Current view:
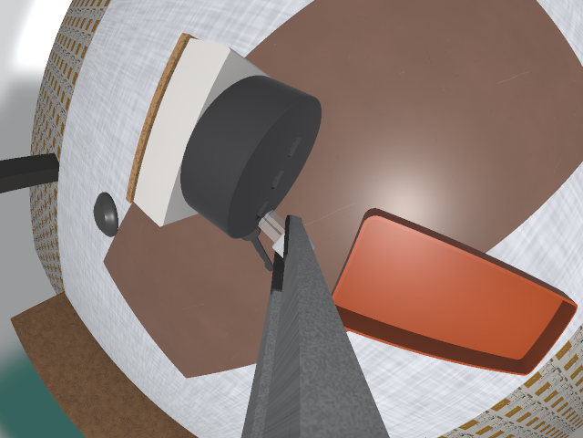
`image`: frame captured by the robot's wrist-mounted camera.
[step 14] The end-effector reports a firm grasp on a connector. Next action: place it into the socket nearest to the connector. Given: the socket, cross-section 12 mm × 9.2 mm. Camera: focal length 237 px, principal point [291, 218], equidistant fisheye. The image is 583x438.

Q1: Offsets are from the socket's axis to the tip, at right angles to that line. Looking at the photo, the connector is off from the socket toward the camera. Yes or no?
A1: No
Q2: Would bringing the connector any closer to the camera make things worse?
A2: No
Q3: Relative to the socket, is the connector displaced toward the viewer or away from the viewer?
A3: Away from the viewer
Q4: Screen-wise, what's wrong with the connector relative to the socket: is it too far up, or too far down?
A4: It's too far down on the screen.
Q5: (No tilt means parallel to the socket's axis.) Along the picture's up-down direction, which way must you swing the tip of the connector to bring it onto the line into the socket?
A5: Downward
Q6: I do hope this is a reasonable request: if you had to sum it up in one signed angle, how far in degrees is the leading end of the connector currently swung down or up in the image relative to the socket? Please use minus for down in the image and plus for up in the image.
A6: +10°
